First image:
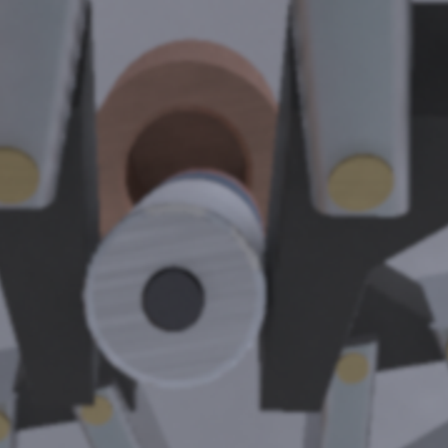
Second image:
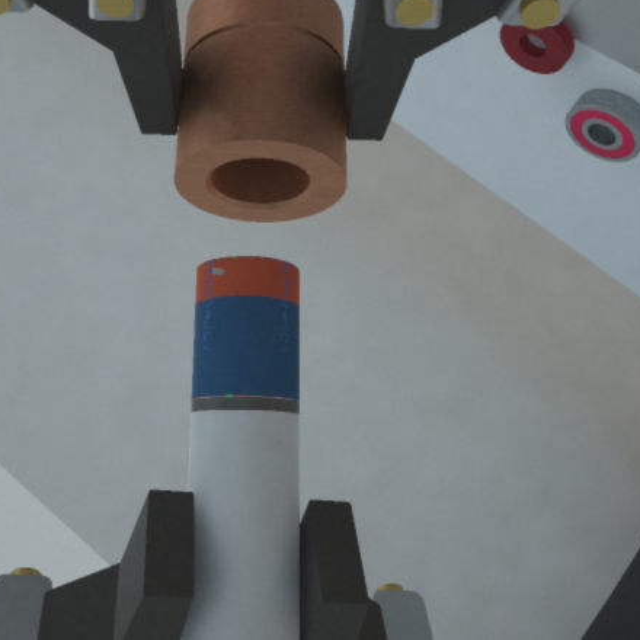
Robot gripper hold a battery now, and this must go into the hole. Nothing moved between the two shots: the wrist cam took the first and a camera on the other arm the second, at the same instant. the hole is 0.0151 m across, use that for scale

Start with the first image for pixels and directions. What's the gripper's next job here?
Swing the battery's tail end 2 deg right and 7 deg down in the image, pivoting on its leading end. Move the battery 2.1 mm left and 3.8 mm up in the image. Then guide it straight in.
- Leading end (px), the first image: [200, 235]
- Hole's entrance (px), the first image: [185, 176]
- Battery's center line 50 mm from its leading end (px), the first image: [173, 298]
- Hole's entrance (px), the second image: [260, 185]
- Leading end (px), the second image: [248, 268]
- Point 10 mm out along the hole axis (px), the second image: [258, 245]
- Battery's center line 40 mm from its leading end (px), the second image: [241, 581]
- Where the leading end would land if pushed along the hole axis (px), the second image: [251, 171]
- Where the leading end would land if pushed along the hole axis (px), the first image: [201, 208]
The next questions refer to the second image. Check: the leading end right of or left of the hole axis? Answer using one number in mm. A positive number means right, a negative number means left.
-1.4
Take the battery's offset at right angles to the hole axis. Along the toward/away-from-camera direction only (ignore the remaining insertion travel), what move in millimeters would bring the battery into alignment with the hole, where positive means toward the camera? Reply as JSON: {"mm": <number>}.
{"mm": -4.1}
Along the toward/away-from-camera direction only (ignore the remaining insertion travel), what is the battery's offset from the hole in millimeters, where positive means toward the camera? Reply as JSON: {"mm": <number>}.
{"mm": 4.1}
